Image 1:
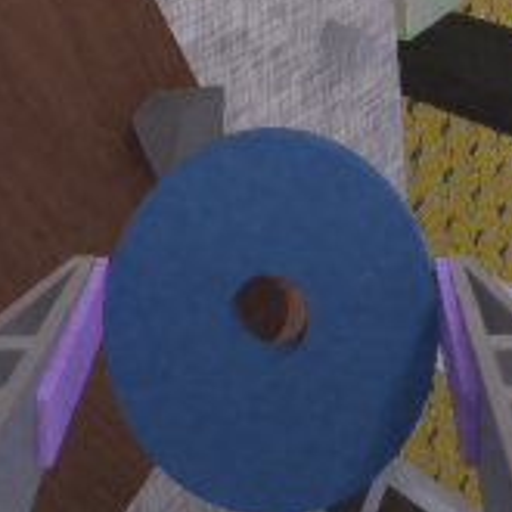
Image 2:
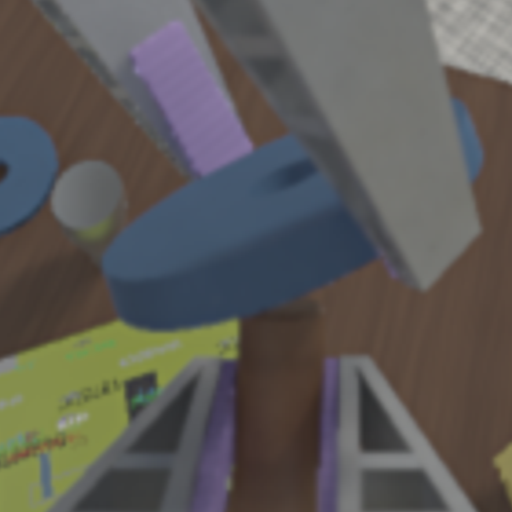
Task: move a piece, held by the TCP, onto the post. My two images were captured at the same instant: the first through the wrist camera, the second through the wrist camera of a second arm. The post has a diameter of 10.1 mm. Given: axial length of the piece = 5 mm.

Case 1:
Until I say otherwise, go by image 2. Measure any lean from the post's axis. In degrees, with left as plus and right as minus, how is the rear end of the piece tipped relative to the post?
+22°

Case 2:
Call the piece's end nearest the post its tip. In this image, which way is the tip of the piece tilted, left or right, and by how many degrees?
Right, 22 degrees

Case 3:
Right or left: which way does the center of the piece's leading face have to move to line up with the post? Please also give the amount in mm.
Left, 2.2 mm

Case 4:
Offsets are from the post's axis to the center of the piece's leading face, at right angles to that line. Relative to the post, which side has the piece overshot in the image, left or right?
Right

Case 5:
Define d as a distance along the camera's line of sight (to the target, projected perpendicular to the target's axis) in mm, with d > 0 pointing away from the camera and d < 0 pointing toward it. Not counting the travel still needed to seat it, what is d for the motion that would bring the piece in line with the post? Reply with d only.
2.9

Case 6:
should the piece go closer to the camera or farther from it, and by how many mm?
farther from the camera, 2.9 mm

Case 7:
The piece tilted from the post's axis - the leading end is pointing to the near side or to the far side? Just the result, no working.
Far side
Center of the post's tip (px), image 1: (254, 307)
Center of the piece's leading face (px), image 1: (273, 299)
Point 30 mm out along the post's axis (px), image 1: (226, 300)
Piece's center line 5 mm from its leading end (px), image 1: (268, 316)
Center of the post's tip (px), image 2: (282, 303)
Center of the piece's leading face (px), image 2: (304, 221)
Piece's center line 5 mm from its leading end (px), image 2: (289, 179)
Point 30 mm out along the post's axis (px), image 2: (291, 34)
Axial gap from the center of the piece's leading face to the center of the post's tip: 9.0 mm
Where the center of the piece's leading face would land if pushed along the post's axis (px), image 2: (302, 309)
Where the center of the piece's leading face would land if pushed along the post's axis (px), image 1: (278, 301)
